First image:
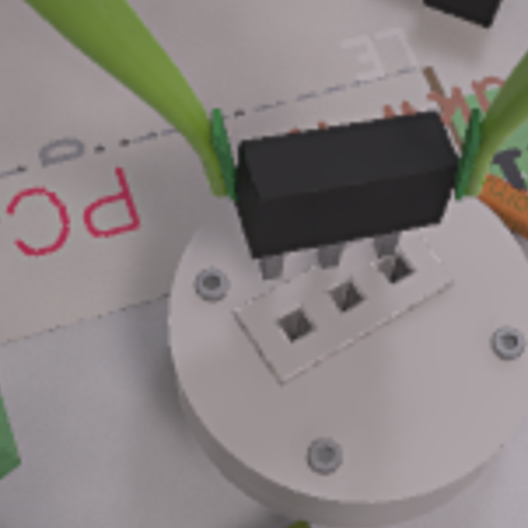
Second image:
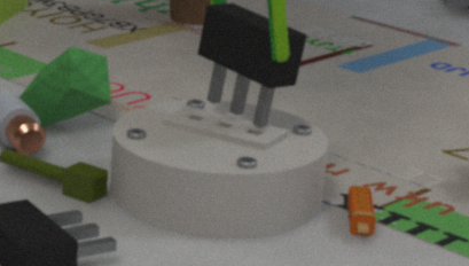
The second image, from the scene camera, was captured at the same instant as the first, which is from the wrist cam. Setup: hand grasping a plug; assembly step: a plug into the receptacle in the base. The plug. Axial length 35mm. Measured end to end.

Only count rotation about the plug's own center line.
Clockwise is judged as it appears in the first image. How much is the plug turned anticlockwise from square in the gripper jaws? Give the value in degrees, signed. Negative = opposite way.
17
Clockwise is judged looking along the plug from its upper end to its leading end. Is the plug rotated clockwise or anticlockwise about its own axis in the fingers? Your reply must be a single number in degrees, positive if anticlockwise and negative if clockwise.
17
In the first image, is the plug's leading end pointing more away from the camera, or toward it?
Away
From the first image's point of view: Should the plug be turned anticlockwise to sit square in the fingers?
No
